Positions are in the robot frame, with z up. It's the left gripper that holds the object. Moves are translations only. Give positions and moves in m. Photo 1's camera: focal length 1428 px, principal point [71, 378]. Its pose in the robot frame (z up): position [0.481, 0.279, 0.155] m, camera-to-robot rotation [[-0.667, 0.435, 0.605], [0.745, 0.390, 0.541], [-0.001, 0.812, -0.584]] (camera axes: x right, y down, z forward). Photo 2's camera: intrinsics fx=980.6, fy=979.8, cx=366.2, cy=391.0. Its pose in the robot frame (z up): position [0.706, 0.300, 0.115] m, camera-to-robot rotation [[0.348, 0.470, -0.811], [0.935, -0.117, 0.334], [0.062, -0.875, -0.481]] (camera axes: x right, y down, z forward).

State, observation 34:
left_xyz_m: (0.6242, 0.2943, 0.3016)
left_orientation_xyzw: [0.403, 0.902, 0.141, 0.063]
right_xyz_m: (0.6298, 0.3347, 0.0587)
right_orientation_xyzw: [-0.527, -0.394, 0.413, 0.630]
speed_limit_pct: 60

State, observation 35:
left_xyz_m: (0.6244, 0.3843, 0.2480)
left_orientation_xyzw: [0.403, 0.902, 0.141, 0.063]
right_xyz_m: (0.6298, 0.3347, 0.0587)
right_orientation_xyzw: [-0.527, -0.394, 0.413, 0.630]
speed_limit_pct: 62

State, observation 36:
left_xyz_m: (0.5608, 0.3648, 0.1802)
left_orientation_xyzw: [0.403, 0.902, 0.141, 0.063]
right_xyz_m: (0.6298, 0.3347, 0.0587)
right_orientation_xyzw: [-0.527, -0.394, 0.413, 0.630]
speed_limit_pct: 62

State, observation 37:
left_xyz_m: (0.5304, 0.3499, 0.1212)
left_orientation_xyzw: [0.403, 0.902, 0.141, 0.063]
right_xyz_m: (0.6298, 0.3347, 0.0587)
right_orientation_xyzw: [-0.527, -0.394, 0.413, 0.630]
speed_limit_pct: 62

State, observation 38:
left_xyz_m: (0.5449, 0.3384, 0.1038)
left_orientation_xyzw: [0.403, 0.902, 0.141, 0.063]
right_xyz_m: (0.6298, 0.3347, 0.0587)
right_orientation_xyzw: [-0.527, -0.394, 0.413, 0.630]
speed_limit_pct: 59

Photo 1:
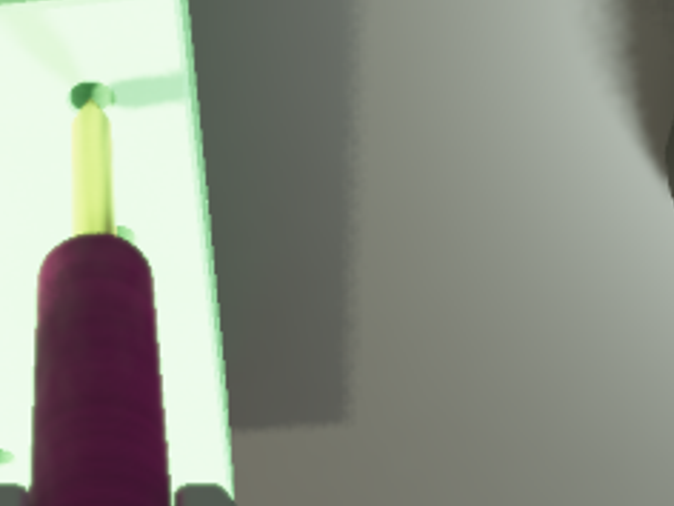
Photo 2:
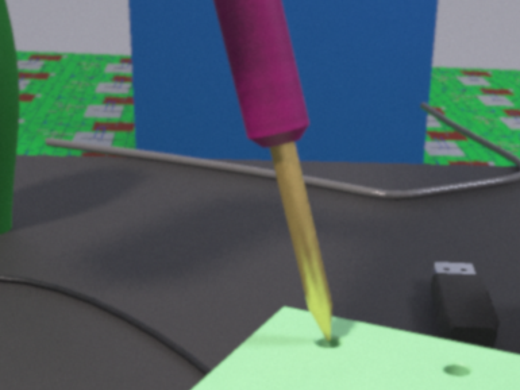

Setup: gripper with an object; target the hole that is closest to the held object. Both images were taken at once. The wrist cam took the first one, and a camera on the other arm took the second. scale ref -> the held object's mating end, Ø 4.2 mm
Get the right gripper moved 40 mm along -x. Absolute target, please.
(0.5898, 0.3347, 0.0587)
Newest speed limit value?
59%
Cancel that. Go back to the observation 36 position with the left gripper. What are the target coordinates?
(0.5608, 0.3648, 0.1802)
